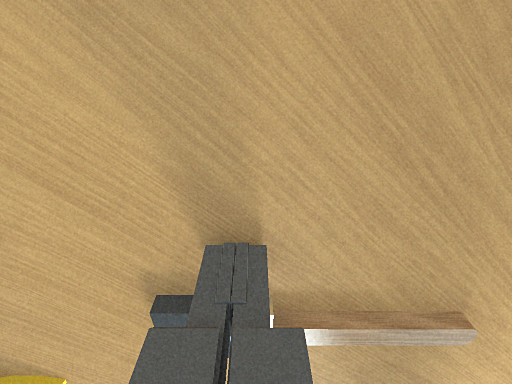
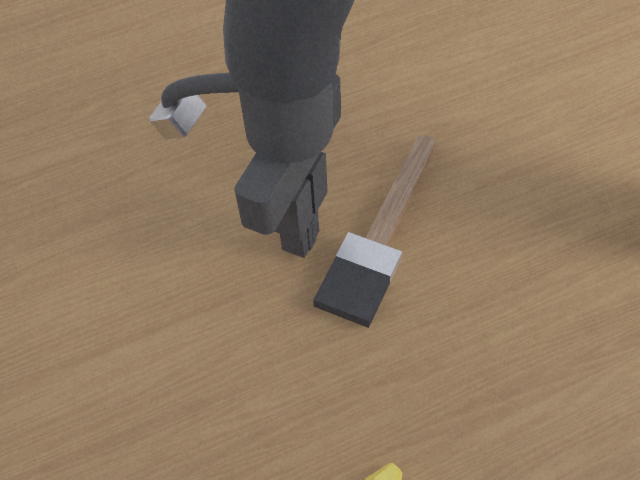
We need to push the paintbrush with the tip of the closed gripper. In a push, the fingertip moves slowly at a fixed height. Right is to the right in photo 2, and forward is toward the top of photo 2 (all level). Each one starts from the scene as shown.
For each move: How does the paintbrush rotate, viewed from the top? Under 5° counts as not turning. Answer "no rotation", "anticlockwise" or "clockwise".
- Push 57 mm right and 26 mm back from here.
anticlockwise
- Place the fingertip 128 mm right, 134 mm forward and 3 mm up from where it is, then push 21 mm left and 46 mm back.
no rotation
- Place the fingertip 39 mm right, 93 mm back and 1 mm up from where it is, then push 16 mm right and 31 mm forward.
no rotation
